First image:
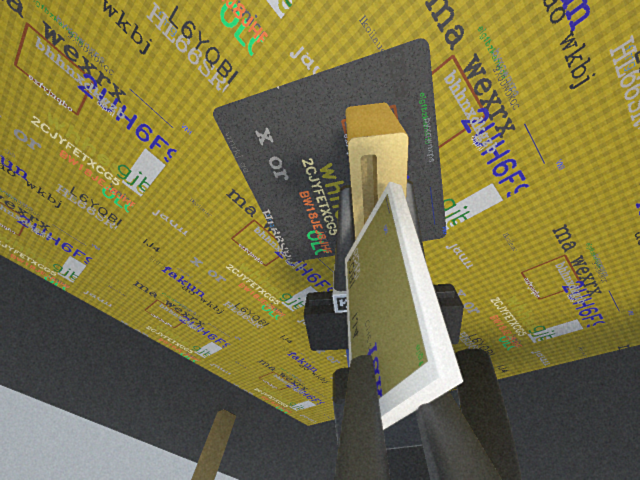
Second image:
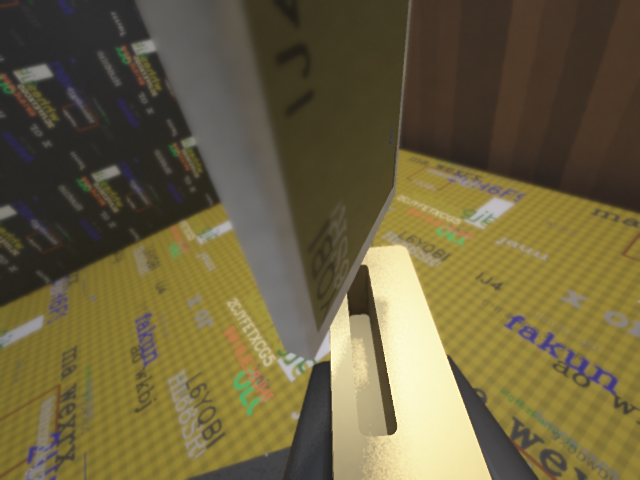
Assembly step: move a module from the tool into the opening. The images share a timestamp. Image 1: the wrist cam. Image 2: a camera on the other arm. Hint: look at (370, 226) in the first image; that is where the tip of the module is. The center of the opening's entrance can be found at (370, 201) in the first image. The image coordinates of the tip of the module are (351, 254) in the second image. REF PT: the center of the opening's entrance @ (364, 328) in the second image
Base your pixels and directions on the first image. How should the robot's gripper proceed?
Swing the module's tail end 7 degrees towards the camera, pivoting on its tip. Twist it 26 degrees counterclockwise, as seen from its tail end. Move the module 2.3 mm right and 1.3 mm away from the camera. Then push it straight in.

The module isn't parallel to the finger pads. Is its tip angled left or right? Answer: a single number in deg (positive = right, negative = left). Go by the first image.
2

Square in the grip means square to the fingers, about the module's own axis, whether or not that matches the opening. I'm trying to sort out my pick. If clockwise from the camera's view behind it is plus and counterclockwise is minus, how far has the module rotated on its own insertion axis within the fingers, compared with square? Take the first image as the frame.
26°

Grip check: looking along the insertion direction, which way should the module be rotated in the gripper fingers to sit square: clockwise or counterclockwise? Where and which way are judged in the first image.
Counterclockwise
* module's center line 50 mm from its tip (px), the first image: (382, 312)
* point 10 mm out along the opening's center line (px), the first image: (371, 210)
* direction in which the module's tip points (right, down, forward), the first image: [0.01, -0.68, 0.73]
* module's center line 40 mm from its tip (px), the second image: (342, 65)
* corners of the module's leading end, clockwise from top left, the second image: (374, 189), (395, 193), (312, 362), (282, 349)
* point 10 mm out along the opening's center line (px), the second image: (363, 305)
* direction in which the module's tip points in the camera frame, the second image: [0.08, 0.71, 0.70]
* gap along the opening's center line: 27.8 mm
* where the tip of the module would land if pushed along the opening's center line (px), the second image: (356, 326)
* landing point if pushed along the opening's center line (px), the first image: (366, 200)
